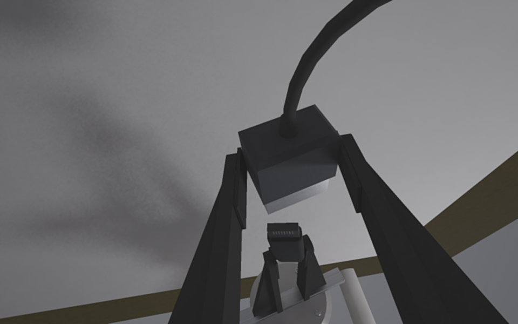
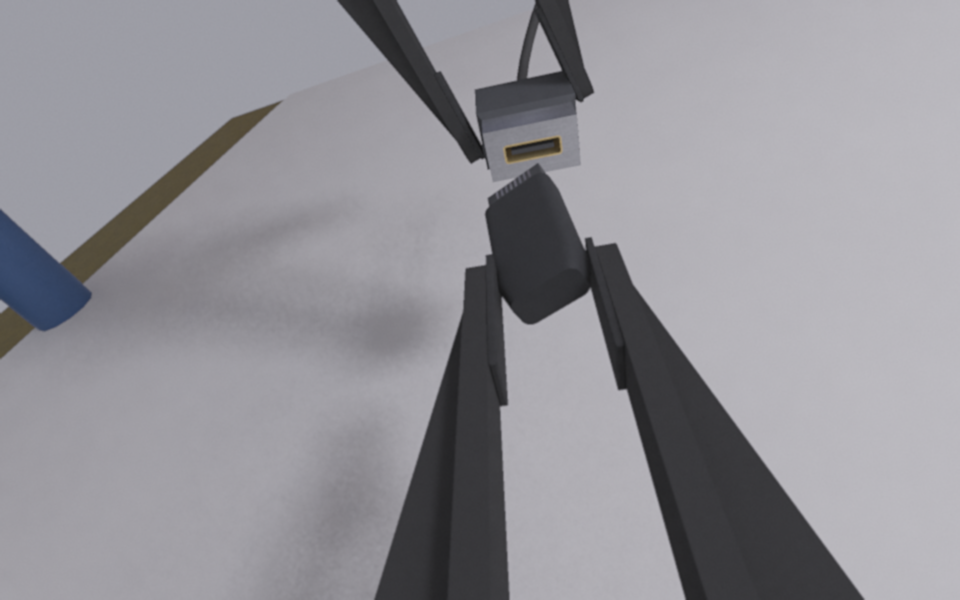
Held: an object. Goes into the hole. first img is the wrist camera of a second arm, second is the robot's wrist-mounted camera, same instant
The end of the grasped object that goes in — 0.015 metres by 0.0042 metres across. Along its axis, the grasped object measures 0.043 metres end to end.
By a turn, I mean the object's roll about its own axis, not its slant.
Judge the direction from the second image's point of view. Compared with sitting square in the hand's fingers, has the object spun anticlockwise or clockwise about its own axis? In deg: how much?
24.6° anticlockwise
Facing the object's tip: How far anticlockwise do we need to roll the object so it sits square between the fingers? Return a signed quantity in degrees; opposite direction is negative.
24.6
